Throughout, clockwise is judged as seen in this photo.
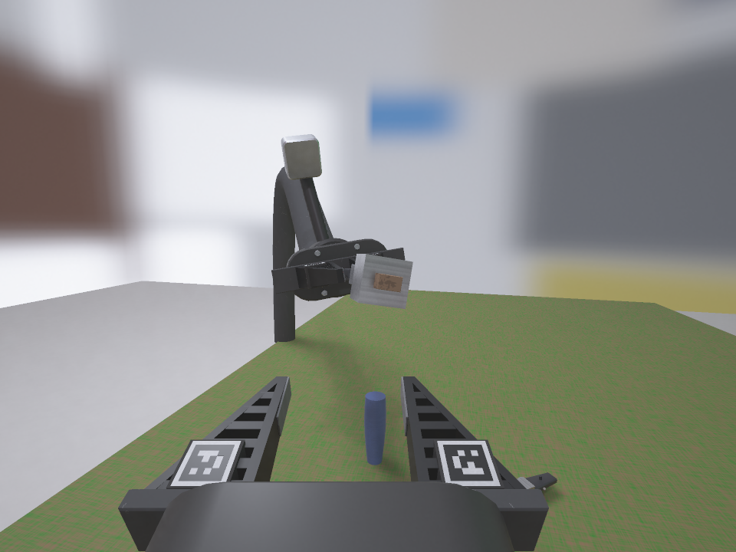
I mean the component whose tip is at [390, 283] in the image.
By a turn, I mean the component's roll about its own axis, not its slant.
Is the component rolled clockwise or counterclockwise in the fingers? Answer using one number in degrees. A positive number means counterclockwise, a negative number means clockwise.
-18.7
